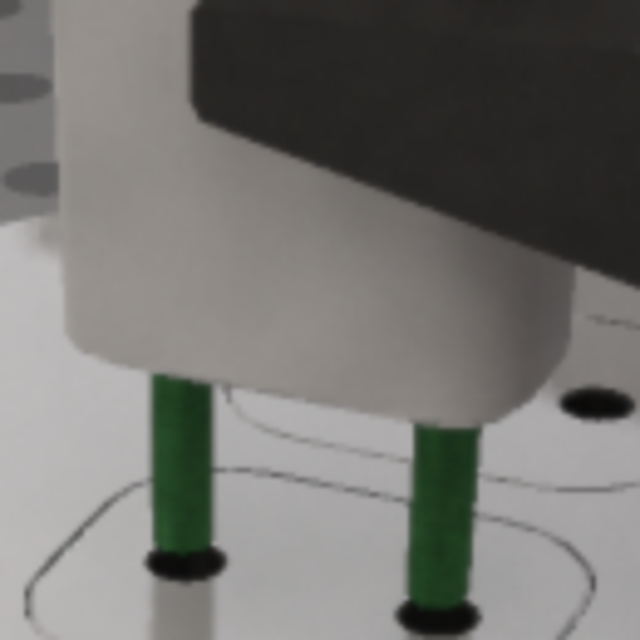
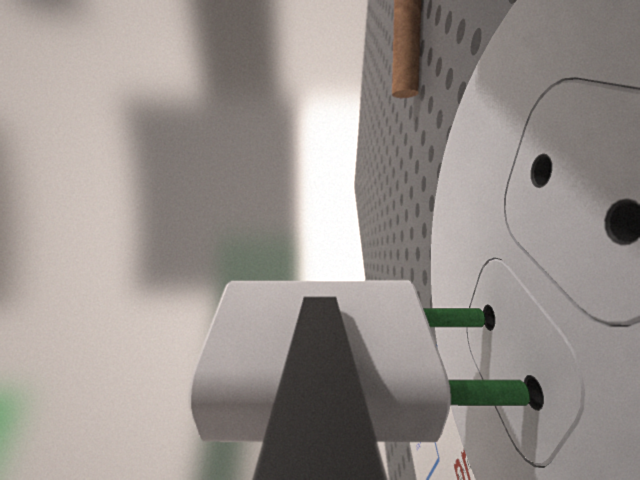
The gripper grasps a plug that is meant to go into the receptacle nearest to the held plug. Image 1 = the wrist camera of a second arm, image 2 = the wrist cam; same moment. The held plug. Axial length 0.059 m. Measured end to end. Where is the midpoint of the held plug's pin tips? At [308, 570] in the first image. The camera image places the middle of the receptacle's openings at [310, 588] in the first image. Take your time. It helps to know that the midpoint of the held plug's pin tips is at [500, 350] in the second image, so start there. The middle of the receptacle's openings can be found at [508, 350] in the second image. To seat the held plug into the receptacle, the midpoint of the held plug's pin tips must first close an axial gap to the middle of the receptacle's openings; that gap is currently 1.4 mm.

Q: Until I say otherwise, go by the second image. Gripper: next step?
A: It's lined up and straight, so slide it straight in.
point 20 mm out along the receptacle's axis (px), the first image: [318, 306]
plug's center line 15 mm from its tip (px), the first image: [313, 362]
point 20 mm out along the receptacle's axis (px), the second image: [410, 350]
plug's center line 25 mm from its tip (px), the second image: [379, 350]
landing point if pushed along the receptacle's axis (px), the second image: [507, 350]
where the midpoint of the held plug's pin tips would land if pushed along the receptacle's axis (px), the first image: [307, 589]
